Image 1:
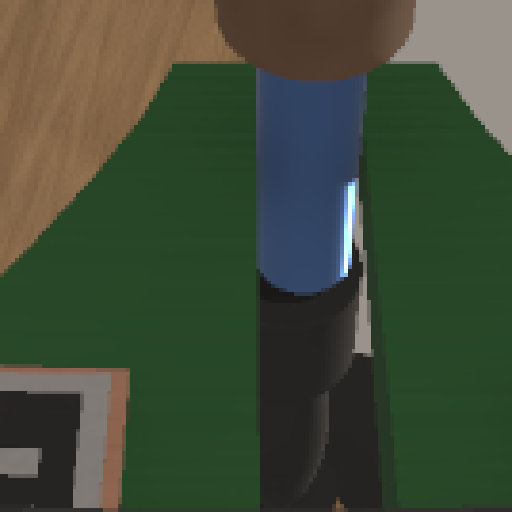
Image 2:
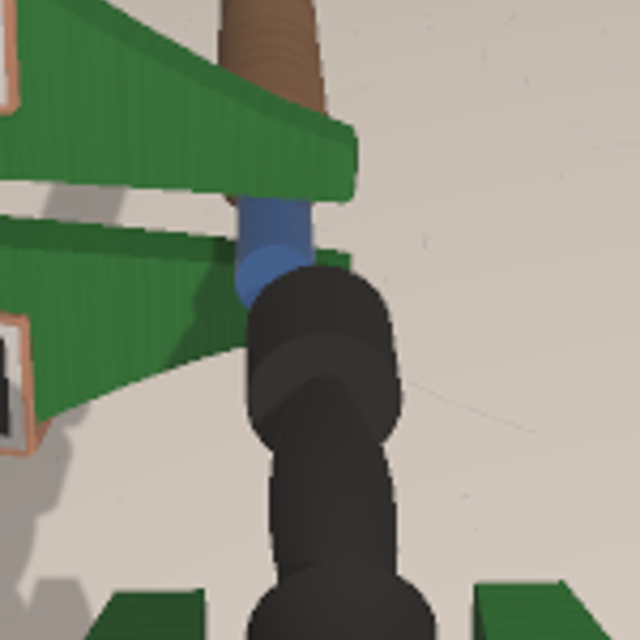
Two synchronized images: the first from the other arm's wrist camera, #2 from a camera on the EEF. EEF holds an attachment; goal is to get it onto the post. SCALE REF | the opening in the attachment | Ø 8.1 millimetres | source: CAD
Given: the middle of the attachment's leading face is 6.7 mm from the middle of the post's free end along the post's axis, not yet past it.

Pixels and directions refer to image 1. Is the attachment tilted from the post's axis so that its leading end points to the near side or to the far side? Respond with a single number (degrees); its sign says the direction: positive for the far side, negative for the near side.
0

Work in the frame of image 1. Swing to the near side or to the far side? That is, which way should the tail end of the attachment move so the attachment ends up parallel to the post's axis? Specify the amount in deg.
0°

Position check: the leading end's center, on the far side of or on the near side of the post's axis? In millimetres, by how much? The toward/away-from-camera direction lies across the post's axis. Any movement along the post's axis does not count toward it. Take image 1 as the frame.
3.6 mm to the far side
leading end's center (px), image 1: (286, 264)
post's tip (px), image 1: (303, 254)
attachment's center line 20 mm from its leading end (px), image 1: (281, 383)
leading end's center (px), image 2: (318, 328)
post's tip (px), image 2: (276, 282)
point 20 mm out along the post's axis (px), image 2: (279, 393)
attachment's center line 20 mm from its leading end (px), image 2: (328, 450)
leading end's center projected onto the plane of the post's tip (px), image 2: (316, 293)
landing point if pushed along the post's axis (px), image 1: (287, 217)

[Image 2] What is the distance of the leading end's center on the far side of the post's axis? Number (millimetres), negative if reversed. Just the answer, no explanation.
1.4

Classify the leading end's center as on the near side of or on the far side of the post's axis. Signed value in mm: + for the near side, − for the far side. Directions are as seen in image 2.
-1.4
